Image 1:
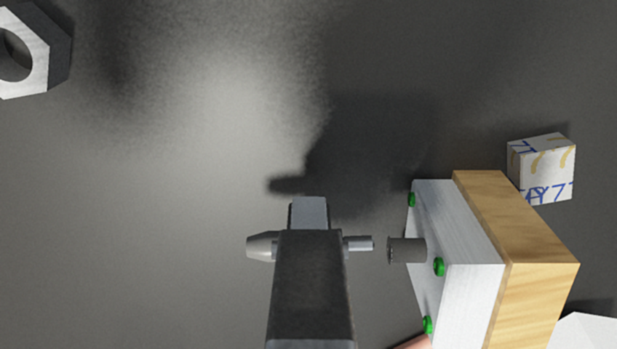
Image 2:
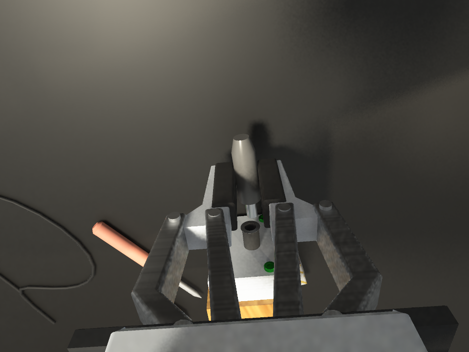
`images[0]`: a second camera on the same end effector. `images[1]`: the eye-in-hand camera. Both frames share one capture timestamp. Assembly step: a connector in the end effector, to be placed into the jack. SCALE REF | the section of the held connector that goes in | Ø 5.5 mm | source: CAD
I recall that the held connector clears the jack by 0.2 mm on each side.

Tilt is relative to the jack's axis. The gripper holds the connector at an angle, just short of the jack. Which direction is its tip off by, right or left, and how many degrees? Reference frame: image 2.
Right, 2 degrees

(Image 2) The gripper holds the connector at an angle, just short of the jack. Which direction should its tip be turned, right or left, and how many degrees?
Left, 2 degrees

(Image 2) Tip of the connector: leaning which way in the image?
Right

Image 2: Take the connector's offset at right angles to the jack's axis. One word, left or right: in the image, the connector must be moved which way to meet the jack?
left

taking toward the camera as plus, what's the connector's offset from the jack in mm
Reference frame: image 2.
-1.9 mm

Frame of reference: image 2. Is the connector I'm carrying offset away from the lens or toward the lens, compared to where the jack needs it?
It's offset away from the lens.

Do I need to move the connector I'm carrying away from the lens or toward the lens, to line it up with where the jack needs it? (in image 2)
I need to move it toward the lens.
